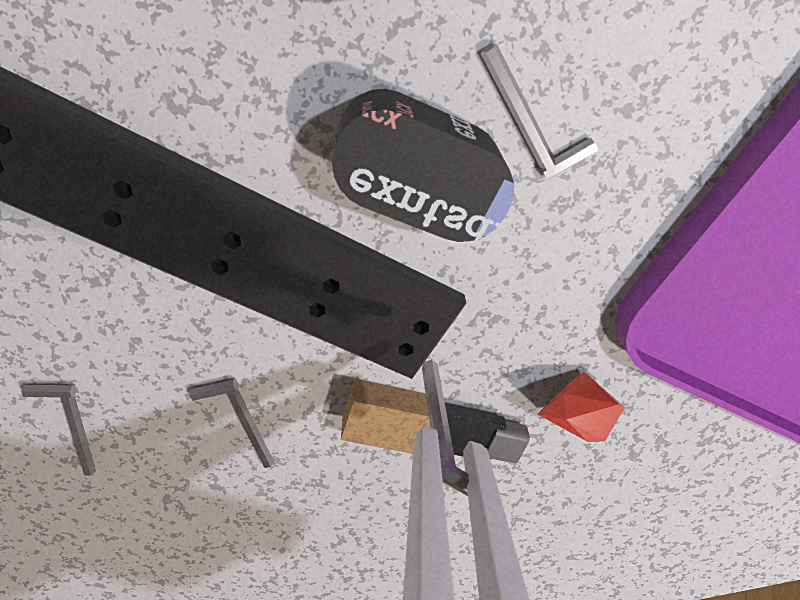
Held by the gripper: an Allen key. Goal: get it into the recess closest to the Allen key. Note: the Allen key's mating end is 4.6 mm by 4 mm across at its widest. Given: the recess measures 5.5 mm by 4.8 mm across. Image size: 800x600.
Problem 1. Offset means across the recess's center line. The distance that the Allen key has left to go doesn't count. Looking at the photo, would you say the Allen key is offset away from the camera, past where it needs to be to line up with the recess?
No
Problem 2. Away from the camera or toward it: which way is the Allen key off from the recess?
toward
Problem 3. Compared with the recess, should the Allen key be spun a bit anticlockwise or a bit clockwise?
anticlockwise
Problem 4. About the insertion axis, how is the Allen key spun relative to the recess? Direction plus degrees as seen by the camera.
CW 13.8°
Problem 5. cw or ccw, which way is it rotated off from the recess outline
cw
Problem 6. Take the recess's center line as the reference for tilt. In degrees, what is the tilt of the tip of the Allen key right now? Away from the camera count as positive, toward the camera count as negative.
-4.4°
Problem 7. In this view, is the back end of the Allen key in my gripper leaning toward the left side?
No
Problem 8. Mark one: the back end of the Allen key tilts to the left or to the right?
right
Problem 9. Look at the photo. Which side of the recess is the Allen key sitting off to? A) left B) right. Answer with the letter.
B
